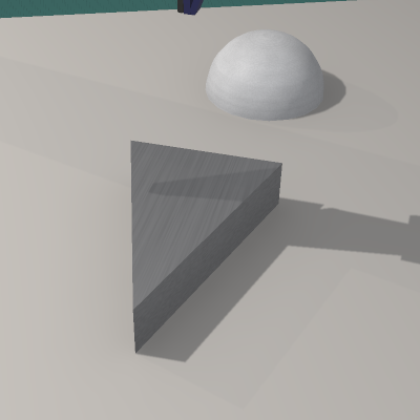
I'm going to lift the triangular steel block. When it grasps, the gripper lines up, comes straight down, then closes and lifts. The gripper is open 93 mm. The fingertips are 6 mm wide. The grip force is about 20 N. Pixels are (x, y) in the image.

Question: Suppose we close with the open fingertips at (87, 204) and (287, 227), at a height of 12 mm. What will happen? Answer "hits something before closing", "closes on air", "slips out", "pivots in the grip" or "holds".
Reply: holds
